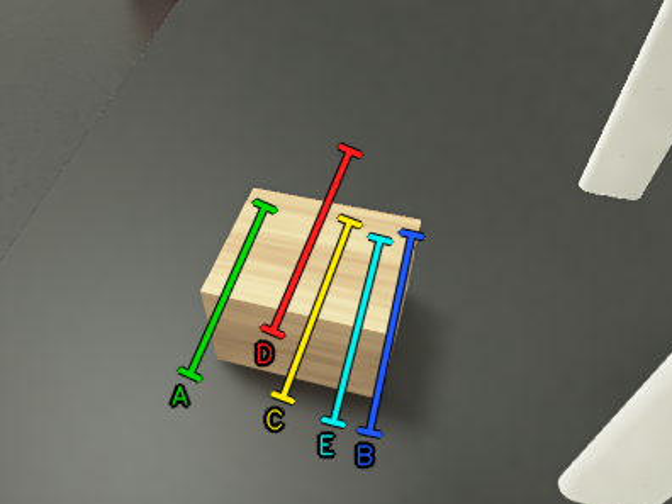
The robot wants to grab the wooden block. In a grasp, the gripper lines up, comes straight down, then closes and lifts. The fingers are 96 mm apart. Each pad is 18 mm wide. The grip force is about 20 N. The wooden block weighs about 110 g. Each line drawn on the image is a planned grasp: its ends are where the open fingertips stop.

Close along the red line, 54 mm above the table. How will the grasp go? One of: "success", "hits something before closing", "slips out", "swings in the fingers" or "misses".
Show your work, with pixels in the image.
Open fingertips: (272, 331) and (349, 150)
Way in: clear.
Between the pads: nothing. They close 9 mm short of it.
Answer: misses
